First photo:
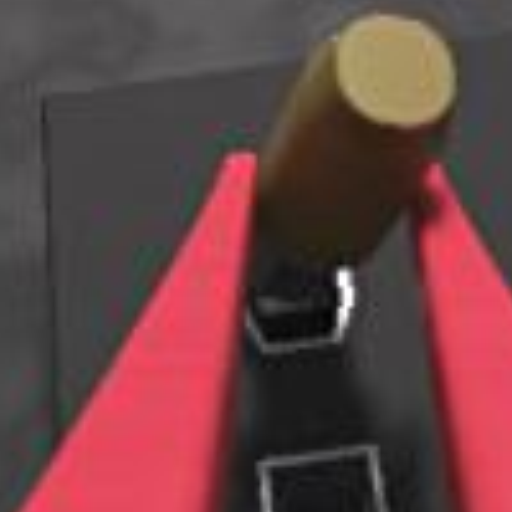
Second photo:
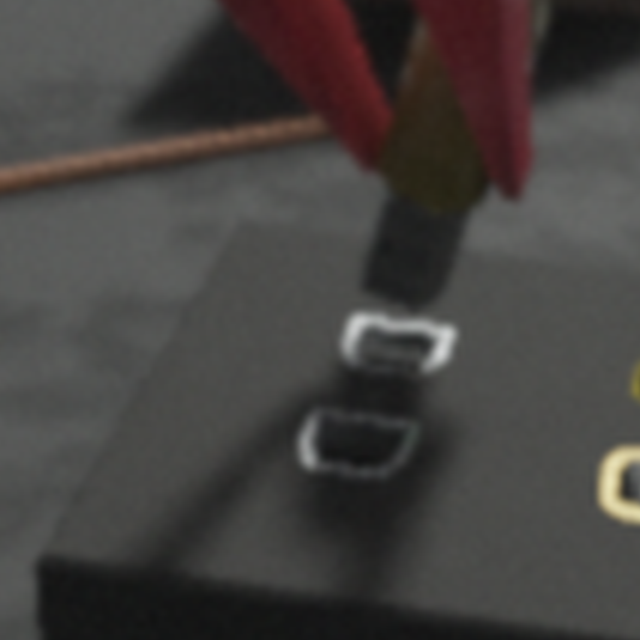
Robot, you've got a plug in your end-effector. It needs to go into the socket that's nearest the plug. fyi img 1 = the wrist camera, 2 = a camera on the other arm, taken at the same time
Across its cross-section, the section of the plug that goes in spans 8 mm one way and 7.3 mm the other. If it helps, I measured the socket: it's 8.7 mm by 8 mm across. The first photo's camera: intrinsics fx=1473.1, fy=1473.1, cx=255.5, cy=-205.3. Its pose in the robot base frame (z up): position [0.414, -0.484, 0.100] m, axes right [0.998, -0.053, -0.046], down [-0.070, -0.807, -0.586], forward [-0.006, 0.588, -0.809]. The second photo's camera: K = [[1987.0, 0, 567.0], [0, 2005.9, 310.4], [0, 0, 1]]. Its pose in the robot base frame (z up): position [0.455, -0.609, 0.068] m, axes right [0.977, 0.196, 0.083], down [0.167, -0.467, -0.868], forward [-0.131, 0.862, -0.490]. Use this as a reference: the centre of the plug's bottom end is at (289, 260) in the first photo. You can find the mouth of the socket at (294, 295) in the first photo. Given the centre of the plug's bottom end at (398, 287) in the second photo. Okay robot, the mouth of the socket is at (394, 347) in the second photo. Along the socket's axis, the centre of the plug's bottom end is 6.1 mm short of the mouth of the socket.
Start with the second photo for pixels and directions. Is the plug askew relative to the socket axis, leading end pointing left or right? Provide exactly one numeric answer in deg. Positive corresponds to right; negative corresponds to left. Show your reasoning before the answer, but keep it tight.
Leading end at (398, 287)
10 mm back along its center line: (426, 201)
If it were straight, that would be at (403, 195)
The difference has a component of 23.3 px right
At about 10.42 px/mm, that's 23.3 / 10.42 = 2.2 mm
Its upper end leans asin(2.2 / 10) = 13° that way, so its leading end points left
Answer: -13
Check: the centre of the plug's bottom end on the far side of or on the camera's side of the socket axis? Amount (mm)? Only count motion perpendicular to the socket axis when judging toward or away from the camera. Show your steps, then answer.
The second photo: leading end at (398, 287), socket at (394, 347)
The first photo: leading end at (289, 260), socket at (294, 295)
Let g be the gap along the axis, d the offset away from the second photo's camera, and s the offset to the right in the second photo
s ≈ 0.1 mm
In the second photo it looks 5.9 mm out along the axis: 0.86 g + 0.51 d = 5.9
In the first photo it looks 2.9 mm out along the axis: 0.3 g + 0.93 d + 0.22 s = 2.9
Solving: g = 6.2 mm, d = 1.1 mm
Answer: far side, 1.1 mm
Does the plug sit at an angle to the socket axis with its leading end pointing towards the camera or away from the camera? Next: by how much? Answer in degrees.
away, 2 degrees
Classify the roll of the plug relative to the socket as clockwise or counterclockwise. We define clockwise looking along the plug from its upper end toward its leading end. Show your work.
Across its leading end, its midline runs from (361, 271) to (435, 303)
Matched to the socket, that would run from (360, 273) to (437, 300)
So it's rolled about 8° clockwise
Answer: clockwise
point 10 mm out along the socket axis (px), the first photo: (291, 258)
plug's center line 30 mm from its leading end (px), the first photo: (373, 109)
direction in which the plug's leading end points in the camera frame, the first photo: [-0.18, 0.60, 0.78]
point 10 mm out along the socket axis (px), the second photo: (399, 257)
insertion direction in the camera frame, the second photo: [-0.08, 0.87, 0.49]
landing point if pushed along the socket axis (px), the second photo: (396, 341)
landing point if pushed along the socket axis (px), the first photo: (291, 283)
